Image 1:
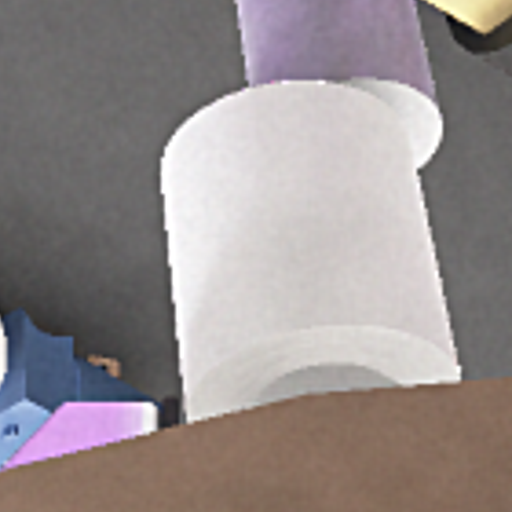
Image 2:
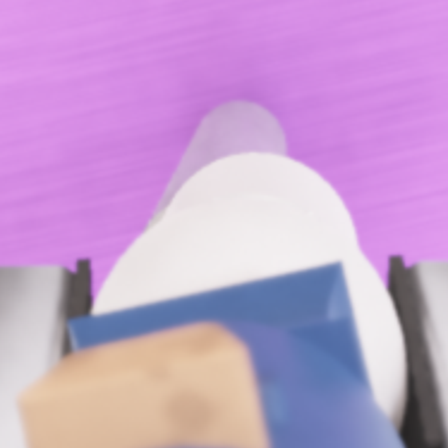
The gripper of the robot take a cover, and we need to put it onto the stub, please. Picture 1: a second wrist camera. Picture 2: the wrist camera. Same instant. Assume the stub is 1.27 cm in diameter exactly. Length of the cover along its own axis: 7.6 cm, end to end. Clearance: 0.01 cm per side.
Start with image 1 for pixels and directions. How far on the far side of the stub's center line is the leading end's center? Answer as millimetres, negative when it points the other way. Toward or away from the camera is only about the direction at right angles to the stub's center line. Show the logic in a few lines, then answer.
Image 1: leading end at (286, 158), stub at (349, 138)
Image 2: leading end at (257, 254), stub at (206, 270)
Let g be the gap along the axis, d the offset away from image 1's camera, and s the offset to the right in image 1
s ≈ -4.5 mm
In image 1 it looks 0.5 mm out along the axis: 0.8 g + 0.6 d + 0.01 s = 0.5
In image 2 it looks -2.5 mm out along the axis: 0.24 g - 0.88 d + 0.41 s = -2.5
Solving: g = 0.1 mm, d = 0.8 mm
=> 0.8
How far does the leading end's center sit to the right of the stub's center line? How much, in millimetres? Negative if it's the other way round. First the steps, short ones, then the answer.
Leading end at (286, 158), stub at (349, 138)
Gap along the axis ≈ 0.2 mm
Pushed straight on, it lands at (285, 156)
Its miss has a component of 66.2 px left
Scale that way ≈ 14.65 px/mm
Offset = 66.2 / 14.65 = 4.5 mm
=> -4.5
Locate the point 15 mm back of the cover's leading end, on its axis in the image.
(315, 347)
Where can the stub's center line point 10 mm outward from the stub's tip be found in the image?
(372, 261)
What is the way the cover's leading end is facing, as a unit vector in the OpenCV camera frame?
[-0.09, -0.69, 0.72]
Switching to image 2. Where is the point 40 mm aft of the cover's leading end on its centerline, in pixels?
(236, 424)
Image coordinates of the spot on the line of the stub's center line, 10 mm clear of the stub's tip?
(198, 302)
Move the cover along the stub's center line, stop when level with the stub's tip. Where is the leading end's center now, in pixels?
(257, 253)
